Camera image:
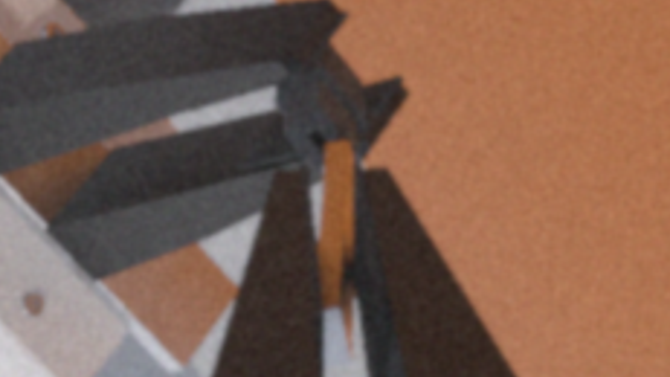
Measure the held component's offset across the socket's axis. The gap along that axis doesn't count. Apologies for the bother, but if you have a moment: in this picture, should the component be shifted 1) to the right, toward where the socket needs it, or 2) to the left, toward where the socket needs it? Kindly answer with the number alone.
2
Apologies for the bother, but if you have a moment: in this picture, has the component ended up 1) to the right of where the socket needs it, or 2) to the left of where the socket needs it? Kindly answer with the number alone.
1
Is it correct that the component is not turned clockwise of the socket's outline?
No
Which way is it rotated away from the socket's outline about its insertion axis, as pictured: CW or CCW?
CW
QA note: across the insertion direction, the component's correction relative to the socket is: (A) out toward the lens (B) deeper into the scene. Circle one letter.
B
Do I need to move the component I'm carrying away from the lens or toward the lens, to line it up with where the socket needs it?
I need to move it away from the lens.
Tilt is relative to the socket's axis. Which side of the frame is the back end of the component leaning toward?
Left
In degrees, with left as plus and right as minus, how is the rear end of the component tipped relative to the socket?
+3°
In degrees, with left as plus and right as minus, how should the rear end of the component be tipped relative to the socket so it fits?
-3°
